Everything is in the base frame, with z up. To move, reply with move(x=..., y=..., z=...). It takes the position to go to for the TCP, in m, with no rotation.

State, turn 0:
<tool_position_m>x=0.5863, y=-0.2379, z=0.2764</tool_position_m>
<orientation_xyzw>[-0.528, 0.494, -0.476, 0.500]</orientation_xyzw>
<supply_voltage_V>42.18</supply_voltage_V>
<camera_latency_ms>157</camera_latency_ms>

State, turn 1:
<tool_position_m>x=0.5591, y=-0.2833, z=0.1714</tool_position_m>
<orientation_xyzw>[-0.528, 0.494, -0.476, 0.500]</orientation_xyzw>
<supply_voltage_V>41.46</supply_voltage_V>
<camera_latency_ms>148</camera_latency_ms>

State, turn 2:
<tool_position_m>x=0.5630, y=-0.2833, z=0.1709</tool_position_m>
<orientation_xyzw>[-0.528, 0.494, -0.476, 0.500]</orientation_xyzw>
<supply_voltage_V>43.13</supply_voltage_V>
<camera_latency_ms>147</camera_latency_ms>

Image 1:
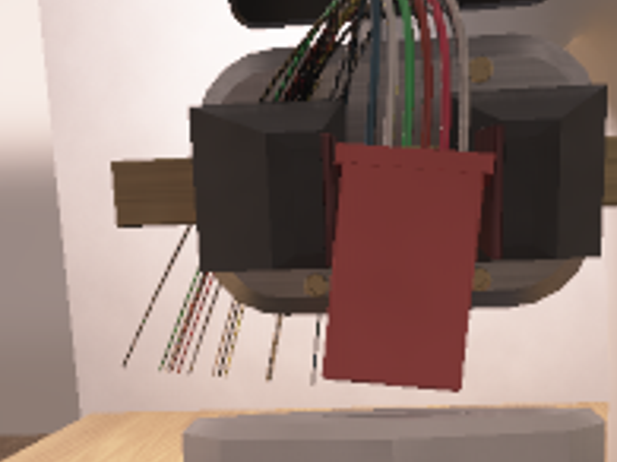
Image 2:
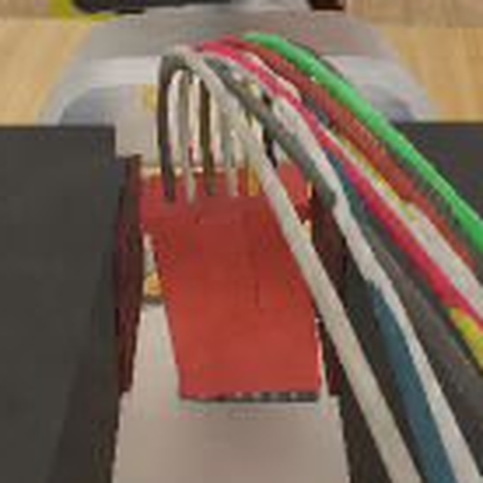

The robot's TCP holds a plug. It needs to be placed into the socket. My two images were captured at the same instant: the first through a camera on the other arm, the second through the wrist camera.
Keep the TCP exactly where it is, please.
move(x=0.5630, y=-0.2833, z=0.1709)
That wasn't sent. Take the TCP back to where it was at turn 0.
move(x=0.5863, y=-0.2379, z=0.2764)
